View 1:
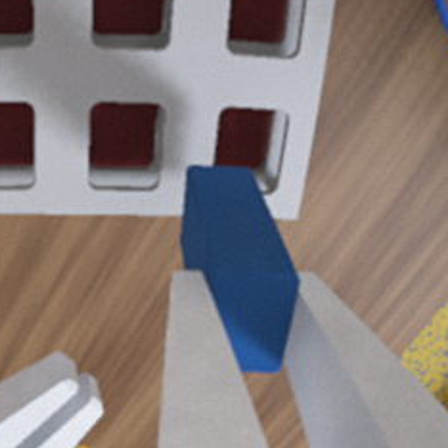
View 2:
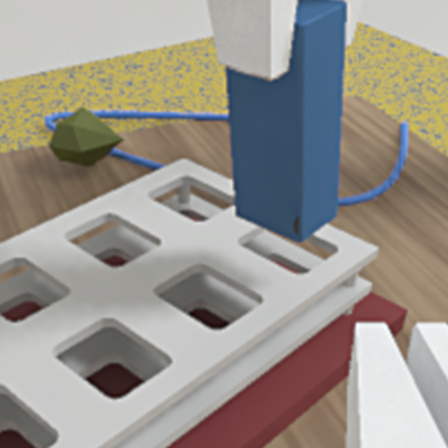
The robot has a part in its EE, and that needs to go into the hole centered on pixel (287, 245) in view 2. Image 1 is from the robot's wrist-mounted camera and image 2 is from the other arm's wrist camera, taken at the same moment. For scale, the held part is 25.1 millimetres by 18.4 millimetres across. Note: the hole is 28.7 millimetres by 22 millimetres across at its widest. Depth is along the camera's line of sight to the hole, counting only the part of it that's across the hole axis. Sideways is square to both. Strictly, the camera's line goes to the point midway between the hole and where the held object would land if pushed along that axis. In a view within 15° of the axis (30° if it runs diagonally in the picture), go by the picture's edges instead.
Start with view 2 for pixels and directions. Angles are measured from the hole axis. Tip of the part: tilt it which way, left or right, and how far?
5° to the left
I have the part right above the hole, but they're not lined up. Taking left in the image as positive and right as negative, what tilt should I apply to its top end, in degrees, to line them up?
-5°
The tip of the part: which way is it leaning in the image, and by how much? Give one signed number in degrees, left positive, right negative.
-5°
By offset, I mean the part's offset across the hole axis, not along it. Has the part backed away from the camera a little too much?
No
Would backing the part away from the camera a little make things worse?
No
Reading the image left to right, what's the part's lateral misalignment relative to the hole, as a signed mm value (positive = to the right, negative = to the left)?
-1 mm
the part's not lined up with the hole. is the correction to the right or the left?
to the right
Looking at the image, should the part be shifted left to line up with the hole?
No
